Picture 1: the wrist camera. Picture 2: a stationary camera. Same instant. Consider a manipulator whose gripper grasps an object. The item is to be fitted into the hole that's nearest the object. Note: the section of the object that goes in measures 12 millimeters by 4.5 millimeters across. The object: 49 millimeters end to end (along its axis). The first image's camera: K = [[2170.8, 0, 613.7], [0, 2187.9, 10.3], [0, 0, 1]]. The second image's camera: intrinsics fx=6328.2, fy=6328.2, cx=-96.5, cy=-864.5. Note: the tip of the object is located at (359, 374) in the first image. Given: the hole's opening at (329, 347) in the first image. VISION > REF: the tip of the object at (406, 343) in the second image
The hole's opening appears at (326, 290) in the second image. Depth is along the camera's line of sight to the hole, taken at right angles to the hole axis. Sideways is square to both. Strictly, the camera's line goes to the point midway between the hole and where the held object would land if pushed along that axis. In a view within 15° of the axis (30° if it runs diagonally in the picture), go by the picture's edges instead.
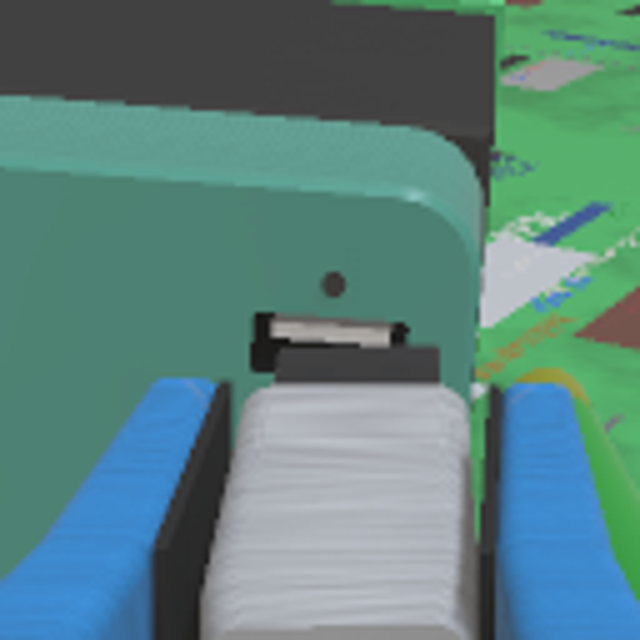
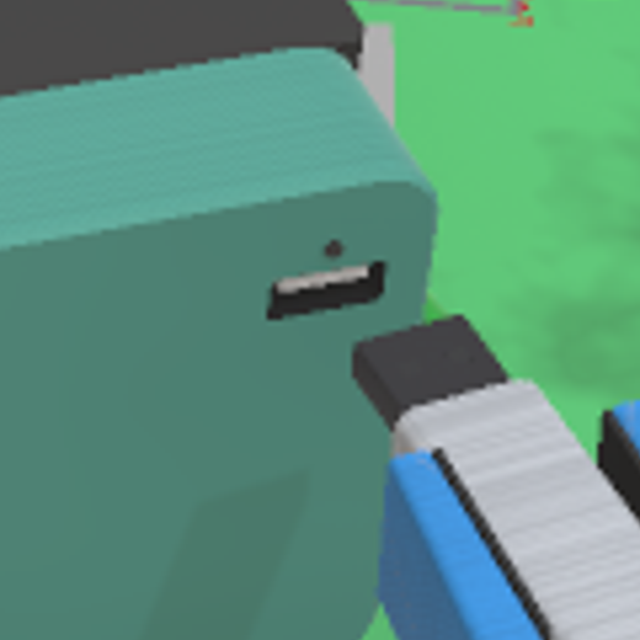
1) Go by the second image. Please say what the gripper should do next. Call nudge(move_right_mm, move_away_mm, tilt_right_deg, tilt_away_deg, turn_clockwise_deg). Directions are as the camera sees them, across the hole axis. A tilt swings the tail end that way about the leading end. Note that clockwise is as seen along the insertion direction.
nudge(-3.8, 0.4, -2, 0, 4)

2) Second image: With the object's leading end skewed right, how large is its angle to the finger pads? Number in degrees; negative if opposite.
-3

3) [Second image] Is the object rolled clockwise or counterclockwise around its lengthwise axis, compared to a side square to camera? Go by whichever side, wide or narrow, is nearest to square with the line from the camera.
clockwise

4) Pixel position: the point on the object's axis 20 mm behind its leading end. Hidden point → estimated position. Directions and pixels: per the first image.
(352, 474)

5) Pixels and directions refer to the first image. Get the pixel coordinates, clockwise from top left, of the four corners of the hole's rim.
(253, 311), (409, 322), (404, 383), (249, 372)

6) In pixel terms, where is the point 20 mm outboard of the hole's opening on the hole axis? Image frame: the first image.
(308, 440)

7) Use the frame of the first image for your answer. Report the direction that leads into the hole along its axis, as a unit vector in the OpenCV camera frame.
[-0.05, -0.18, 0.98]

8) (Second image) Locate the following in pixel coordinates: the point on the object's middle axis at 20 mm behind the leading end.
(500, 472)

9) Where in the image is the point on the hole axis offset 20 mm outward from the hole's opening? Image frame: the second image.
(409, 420)

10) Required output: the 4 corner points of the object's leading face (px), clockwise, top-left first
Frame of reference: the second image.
(352, 340), (462, 310), (460, 346), (350, 376)

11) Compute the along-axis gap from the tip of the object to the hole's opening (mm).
12

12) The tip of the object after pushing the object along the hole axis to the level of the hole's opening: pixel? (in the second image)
(357, 267)

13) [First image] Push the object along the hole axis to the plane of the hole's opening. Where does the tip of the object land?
(368, 323)
